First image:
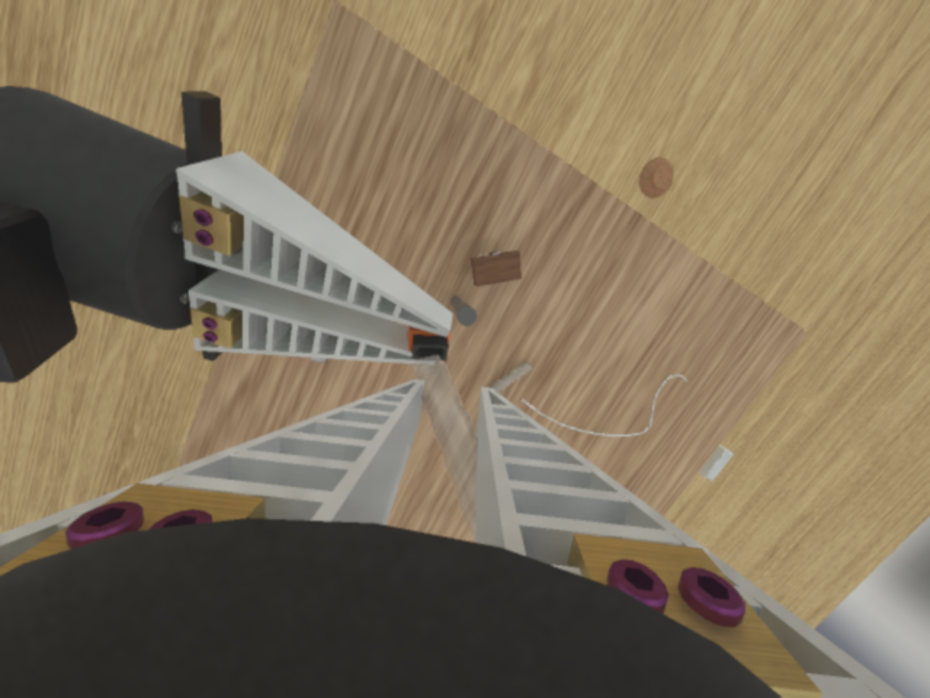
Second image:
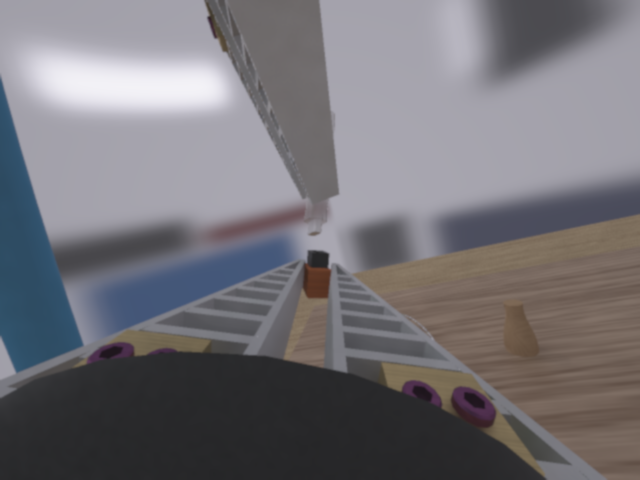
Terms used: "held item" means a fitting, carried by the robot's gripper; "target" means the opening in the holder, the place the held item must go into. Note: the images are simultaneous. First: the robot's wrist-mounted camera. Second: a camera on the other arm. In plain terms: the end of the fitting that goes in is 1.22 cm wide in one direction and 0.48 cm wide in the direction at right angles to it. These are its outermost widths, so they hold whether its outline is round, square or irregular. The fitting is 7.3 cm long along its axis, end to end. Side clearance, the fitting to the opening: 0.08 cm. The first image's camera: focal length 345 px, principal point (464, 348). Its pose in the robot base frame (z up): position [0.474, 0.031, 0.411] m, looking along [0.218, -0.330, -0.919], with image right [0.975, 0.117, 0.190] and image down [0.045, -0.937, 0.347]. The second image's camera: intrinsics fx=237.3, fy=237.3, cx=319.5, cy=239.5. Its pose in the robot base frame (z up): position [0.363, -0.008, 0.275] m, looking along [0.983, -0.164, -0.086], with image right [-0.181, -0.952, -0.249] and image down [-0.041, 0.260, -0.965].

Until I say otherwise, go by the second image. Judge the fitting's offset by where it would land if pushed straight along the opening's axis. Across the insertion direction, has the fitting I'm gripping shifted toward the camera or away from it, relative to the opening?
It has shifted toward the camera.

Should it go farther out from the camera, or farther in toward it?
Farther out from the camera, 3.2 mm.

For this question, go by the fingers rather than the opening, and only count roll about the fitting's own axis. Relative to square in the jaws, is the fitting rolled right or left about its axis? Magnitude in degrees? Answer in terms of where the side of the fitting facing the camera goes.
Right, 4°

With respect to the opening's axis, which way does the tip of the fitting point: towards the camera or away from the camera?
Towards

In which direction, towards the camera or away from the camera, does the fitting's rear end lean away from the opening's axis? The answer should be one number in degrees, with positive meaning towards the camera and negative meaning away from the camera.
-13

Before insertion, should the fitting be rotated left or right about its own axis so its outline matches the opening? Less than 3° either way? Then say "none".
Left
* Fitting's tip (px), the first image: (426, 360)
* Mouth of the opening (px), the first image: (430, 353)
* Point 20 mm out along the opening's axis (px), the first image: (433, 382)
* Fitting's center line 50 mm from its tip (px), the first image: (465, 459)
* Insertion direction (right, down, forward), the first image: [-0.14, -0.63, 0.77]
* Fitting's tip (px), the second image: (314, 233)
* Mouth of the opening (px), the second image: (317, 251)
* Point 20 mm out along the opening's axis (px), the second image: (320, 215)
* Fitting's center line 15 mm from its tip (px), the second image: (316, 207)
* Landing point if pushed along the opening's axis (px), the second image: (313, 251)
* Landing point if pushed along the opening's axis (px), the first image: (425, 347)
